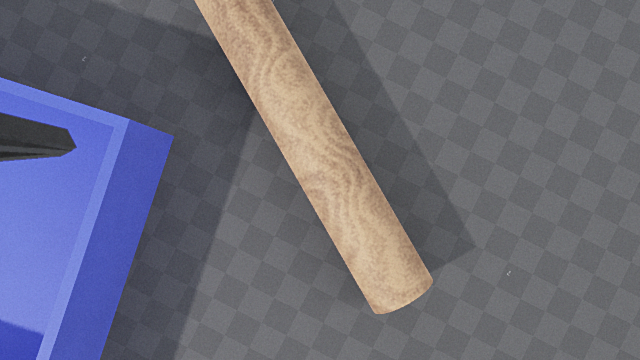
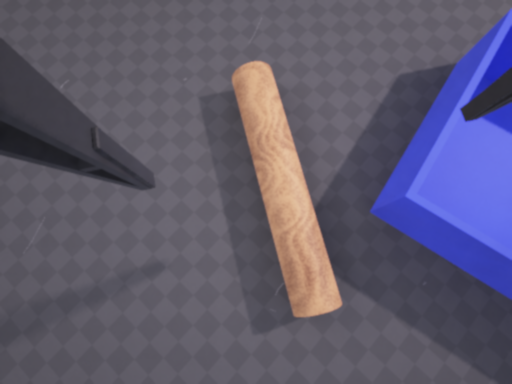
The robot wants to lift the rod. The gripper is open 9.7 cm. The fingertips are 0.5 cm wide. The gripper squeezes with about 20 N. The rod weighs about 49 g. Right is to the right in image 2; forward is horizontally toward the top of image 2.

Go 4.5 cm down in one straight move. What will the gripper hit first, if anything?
Nothing
